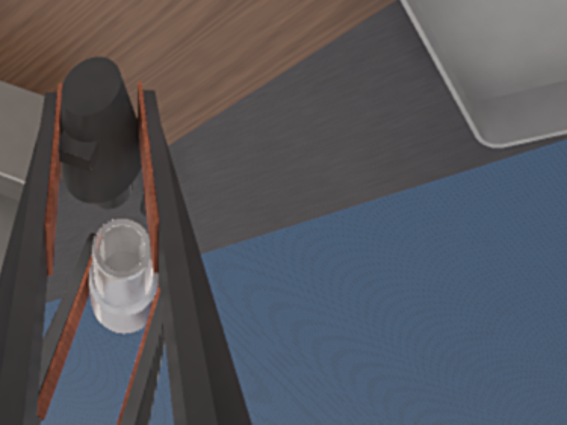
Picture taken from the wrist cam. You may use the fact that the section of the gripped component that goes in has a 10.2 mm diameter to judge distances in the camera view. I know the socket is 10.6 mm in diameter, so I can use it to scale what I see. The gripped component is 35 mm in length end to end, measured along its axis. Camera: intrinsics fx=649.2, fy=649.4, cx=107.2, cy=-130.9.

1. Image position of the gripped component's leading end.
(109,187)
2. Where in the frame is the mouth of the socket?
(122,247)
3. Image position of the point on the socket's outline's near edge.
(123,271)
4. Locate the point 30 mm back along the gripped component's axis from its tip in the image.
(94,100)
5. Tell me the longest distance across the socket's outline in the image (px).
46 px
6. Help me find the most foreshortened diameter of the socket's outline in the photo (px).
44 px
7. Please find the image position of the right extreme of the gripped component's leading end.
(131,185)
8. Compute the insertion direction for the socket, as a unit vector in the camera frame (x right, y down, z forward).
[0.04, 0.84, 0.54]
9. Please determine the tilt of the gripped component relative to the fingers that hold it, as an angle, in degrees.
72°
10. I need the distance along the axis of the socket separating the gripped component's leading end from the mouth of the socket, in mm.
21 mm
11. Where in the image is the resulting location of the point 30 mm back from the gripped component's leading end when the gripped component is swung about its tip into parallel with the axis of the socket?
(104,100)
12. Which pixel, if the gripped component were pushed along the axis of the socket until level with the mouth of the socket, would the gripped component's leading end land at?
(112,237)
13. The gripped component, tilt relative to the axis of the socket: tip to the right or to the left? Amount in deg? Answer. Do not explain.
Right, 4°
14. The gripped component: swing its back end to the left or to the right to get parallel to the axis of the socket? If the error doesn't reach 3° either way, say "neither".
Right
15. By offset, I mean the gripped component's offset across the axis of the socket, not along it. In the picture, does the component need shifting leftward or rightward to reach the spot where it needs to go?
It needs shifting rightward.
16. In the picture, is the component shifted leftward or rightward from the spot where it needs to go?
It's shifted leftward.
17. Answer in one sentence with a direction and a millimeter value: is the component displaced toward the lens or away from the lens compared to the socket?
It is displaced 2 mm away from the lens.
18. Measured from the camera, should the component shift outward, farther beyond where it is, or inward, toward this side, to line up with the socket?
Inward
